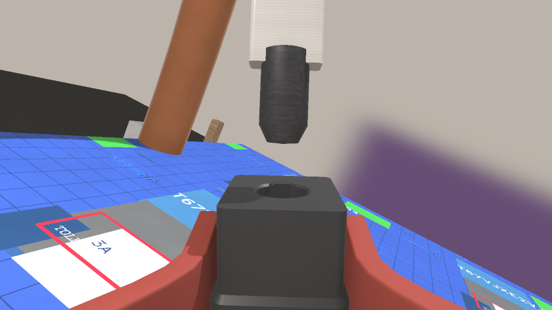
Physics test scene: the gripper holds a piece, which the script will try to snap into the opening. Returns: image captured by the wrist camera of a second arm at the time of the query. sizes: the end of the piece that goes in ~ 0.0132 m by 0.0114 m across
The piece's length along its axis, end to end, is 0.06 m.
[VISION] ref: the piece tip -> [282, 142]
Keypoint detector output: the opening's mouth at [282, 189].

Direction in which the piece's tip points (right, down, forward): [-0.04, 1.00, -0.04]
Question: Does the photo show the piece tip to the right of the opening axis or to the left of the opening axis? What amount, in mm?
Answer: Left, 0.2 mm
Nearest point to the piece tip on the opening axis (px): [283, 141]
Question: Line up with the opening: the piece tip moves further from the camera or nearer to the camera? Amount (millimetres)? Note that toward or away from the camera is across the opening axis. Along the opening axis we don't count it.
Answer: Further, 2.2 mm
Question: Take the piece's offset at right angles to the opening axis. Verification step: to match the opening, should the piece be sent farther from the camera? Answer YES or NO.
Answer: YES
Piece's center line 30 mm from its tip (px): [287, 15]
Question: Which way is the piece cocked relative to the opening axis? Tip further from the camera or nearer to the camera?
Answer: Nearer
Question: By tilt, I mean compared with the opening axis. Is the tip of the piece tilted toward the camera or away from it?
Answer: toward
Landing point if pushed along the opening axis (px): [281, 192]
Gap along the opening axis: 12.0 mm
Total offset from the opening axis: 2.2 mm
